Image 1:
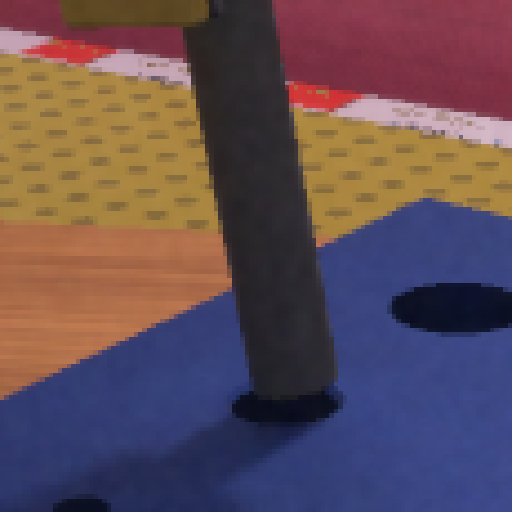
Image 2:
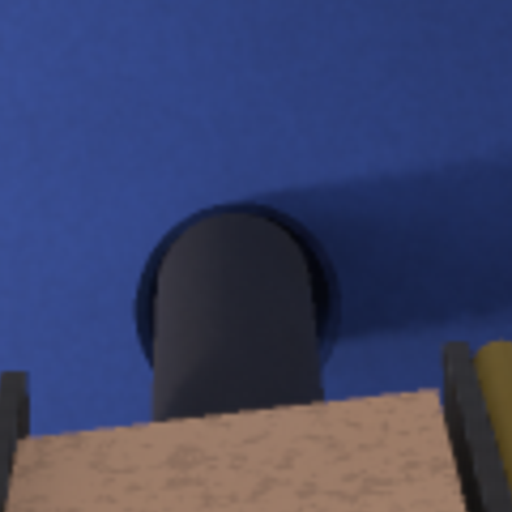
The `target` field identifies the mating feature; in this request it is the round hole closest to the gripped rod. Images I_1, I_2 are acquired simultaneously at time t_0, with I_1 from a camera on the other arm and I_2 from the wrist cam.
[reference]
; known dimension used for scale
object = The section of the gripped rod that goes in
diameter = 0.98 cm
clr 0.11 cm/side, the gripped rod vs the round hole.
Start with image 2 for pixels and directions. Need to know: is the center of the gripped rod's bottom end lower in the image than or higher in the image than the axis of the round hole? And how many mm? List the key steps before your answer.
Tip at (233, 286), round hole at (238, 308)
Gap along the axis ≈ 2.2 mm
Pushed straight in, it lands at (235, 281)
Its miss has a component of 26.7 px up in the image
Scale that way ≈ 15.93 px/mm
Offset = 26.7 / 15.93 = 1.7 mm
Answer: higher, 1.7 mm

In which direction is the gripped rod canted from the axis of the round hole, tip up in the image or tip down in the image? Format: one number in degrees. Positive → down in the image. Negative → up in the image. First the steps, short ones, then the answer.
Tip at (233, 286)
30 mm back along its center line: (240, 459)
If it were straight, that would be at (199, 364)
The difference has a component of 96.3 px down in the image
At about 19.41 px/mm, that's 96.3 / 19.41 = 5.0 mm
Its back end leans asin(5.0 / 30) = 10° that way, so its tip points up in the image
Answer: -10

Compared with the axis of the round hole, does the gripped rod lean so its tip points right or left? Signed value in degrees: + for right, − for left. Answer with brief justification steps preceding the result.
Tip at (233, 286)
30 mm back along its center line: (240, 459)
If it were straight, that would be at (199, 364)
The difference has a component of 40.8 px right
At about 18.61 px/mm, that's 40.8 / 18.61 = 2.2 mm
Its back end leans asin(2.2 / 30) = 4° that way, so its tip points left
Answer: -4

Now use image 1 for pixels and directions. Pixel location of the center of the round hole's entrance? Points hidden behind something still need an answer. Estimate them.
(284, 400)

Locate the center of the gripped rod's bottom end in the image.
(296, 385)

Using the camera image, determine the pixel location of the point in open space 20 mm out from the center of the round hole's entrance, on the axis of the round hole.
(282, 224)

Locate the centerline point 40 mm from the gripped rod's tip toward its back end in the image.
(226, 15)

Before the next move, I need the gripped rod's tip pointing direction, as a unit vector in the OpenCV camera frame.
[0.20, 0.85, 0.50]

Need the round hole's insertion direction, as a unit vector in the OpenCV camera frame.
[0.03, 0.83, 0.56]

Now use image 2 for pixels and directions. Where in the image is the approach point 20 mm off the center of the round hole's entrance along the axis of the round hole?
(218, 359)

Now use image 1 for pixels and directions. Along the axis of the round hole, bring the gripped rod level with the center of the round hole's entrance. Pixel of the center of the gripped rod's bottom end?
(296, 404)
